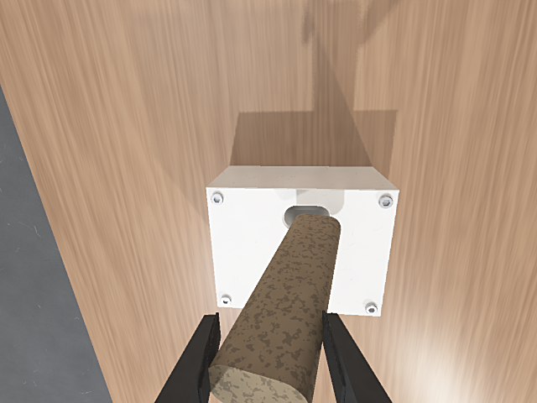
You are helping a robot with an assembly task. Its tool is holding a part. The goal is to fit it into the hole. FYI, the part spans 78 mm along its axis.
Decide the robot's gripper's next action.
Tilt the part's rear end 12° right, pivoting on its leading end. Shift the part 4.0 mm left. Then guide it straight in.
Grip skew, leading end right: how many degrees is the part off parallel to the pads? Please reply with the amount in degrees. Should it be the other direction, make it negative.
18
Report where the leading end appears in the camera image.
x=316, y=226
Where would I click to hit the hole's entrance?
x=306, y=218
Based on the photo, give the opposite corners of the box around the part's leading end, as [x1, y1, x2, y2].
[293, 213, 341, 239]
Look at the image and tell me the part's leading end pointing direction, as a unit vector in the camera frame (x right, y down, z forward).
[0.31, -0.33, 0.89]
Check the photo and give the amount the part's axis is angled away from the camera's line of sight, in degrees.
26°
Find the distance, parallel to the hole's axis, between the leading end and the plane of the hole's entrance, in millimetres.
9.3 mm
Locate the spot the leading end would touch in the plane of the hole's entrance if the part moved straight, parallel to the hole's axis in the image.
x=315, y=218
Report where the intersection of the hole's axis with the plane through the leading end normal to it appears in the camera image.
x=307, y=226
